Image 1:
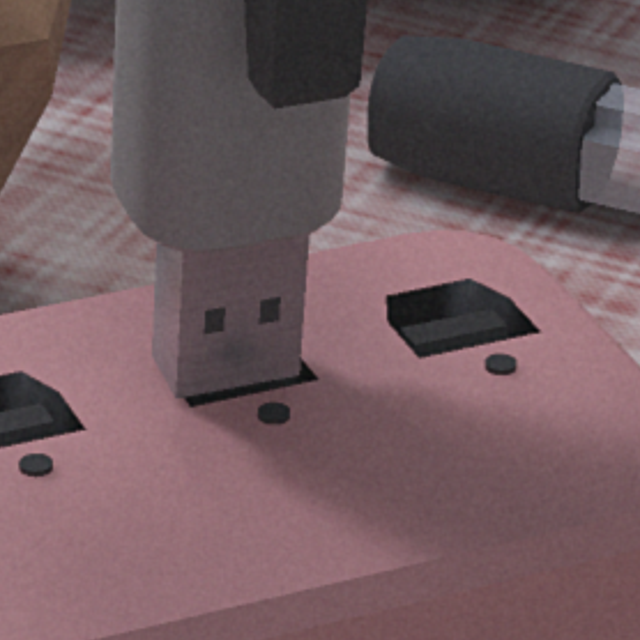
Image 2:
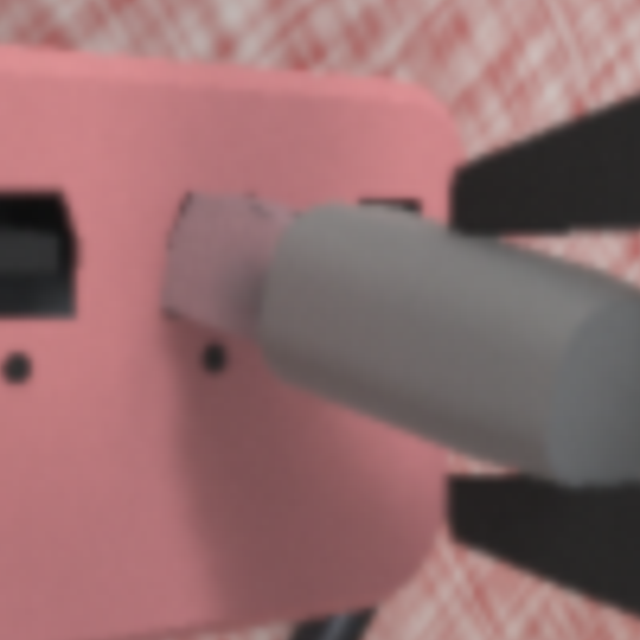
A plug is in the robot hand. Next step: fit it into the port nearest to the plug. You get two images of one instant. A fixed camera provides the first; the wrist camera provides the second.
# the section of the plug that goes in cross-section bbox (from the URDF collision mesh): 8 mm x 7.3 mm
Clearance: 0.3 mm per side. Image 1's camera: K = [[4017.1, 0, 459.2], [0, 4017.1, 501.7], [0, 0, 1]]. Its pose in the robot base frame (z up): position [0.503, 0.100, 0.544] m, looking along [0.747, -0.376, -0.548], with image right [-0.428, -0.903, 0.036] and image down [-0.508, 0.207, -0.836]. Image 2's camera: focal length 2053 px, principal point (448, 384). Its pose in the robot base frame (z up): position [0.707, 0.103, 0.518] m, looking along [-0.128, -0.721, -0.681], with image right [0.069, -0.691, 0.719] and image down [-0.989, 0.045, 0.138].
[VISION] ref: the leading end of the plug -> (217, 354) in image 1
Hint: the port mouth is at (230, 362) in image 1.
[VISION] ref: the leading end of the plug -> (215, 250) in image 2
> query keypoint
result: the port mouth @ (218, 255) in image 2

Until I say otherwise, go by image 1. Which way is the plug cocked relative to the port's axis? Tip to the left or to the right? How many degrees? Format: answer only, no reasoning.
2° left
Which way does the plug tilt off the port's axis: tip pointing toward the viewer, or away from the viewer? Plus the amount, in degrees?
7° away
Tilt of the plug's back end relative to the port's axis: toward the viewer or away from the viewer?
toward
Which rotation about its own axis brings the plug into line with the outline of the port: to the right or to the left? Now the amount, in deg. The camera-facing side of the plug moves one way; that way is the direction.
2° right
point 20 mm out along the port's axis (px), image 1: (232, 71)
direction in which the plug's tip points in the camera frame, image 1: [-0.08, 0.76, 0.64]
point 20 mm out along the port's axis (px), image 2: (441, 287)
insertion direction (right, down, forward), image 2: [-0.72, -0.14, 0.68]
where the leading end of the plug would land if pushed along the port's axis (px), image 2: (209, 249)
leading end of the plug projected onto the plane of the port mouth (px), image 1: (217, 362)
